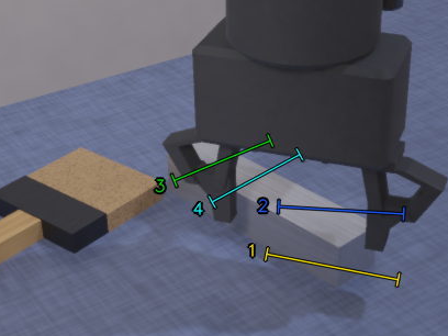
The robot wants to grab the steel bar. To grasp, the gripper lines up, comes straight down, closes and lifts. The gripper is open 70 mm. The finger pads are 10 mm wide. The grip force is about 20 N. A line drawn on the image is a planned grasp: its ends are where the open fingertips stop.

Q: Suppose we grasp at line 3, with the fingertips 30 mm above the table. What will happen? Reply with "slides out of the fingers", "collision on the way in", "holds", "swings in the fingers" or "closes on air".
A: closes on air
